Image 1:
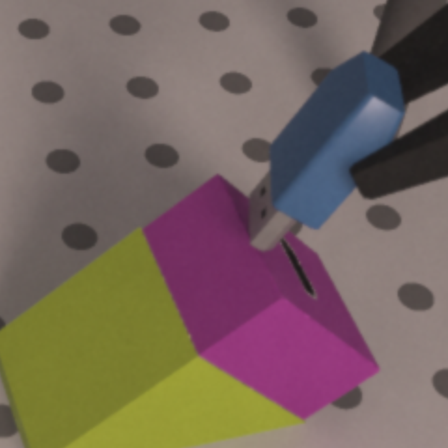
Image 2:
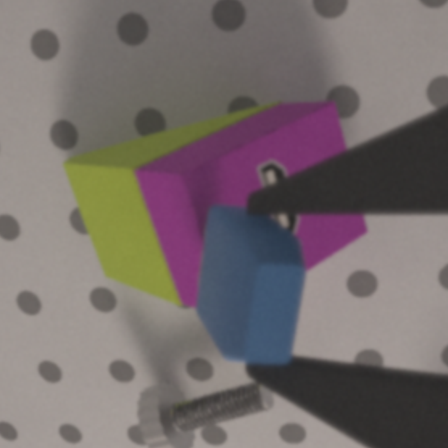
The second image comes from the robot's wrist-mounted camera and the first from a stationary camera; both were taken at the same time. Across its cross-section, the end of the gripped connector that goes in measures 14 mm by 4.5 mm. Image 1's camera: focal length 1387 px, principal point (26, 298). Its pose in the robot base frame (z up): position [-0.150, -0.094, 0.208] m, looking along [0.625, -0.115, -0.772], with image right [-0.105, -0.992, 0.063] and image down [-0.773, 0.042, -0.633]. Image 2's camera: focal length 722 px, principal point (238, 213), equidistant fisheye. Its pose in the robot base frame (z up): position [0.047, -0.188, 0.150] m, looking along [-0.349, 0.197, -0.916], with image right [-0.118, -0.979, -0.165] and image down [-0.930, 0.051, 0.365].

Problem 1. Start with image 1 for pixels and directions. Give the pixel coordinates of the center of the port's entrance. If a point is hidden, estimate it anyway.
(296, 265)
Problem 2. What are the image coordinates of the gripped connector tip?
(259, 225)
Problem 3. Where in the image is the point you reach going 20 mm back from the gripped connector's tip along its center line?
(333, 139)
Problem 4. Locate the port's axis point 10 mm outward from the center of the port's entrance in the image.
(343, 232)
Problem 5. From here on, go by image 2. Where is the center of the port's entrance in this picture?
(280, 199)
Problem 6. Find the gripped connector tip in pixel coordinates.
(215, 246)
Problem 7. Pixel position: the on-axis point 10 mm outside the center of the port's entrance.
(316, 204)
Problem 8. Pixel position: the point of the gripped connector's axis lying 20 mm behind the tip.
(248, 284)
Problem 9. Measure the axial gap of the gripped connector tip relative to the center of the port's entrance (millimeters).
2
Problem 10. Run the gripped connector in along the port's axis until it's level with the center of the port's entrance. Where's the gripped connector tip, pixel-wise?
(209, 245)
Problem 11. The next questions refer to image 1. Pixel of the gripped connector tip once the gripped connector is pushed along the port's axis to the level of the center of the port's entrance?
(250, 232)
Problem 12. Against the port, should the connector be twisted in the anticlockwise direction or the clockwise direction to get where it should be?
anticlockwise
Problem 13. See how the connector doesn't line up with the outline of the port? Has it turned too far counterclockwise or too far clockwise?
clockwise
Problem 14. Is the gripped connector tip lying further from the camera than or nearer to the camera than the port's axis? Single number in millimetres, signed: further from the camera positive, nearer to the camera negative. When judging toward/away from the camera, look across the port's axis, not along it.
-15
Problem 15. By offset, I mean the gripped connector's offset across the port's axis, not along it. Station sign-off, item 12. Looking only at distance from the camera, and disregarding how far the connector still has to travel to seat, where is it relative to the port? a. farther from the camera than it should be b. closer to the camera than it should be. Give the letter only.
b
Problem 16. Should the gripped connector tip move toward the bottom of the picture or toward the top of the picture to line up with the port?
Down
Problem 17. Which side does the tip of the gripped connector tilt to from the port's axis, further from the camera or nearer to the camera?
Further
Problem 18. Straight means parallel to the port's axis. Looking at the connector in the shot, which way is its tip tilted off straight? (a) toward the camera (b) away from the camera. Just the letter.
b
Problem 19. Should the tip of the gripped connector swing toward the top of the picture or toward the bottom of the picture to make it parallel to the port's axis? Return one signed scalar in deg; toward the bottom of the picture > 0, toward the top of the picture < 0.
-12.1
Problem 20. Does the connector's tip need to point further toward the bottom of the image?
No
